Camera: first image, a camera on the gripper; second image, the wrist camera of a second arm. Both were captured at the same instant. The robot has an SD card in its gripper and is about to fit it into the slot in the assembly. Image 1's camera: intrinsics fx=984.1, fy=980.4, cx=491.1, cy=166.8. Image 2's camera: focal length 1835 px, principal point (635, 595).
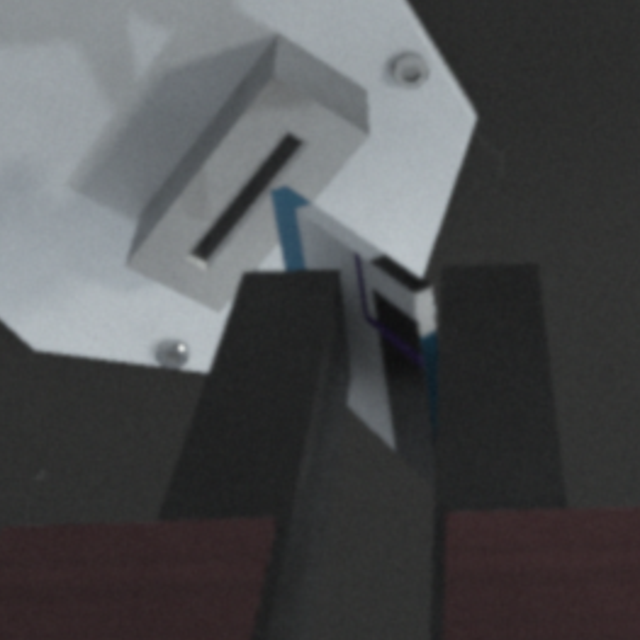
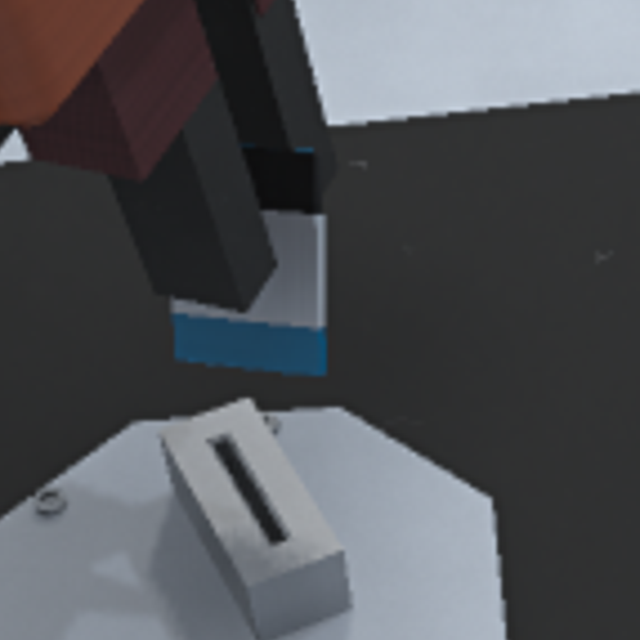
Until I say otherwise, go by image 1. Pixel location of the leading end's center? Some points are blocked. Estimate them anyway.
(293, 275)
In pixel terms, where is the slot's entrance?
(244, 202)
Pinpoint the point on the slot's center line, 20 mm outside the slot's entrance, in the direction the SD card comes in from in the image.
(231, 293)
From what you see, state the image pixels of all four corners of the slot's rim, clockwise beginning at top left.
(287, 135), (303, 145), (204, 265), (189, 257)
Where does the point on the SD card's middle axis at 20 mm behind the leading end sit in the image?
(374, 343)
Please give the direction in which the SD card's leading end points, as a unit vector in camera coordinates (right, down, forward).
[-0.59, -0.28, 0.76]
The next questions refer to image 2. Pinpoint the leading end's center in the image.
(249, 367)
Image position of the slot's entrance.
(248, 488)
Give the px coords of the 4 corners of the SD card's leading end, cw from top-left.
(175, 360), (182, 357), (326, 374), (319, 377)
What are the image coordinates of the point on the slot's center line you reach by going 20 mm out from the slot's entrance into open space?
(228, 392)
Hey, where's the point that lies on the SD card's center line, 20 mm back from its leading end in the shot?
(245, 231)
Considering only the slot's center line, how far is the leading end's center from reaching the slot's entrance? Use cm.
1.84 cm
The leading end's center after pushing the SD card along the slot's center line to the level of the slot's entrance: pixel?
(266, 454)
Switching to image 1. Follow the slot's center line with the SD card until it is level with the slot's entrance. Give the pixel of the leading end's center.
(298, 194)
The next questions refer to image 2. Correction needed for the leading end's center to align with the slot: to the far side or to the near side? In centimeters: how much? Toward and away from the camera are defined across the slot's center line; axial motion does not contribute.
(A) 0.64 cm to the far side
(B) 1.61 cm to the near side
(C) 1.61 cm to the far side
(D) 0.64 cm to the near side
D
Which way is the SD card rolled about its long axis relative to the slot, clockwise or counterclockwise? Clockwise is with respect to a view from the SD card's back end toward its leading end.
counterclockwise
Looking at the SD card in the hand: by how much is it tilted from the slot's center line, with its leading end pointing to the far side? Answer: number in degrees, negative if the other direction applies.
-29
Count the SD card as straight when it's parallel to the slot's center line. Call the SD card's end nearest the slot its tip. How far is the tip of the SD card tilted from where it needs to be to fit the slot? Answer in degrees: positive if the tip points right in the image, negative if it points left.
-9°
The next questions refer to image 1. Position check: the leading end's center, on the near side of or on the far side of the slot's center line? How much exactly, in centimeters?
0.22 cm to the near side
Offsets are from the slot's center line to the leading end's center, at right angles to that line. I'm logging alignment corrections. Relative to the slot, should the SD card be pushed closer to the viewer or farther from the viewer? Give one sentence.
It should be pushed farther from the viewer.
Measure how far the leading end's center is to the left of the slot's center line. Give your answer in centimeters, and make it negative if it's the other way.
-0.71
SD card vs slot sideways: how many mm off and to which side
7.1 mm, right
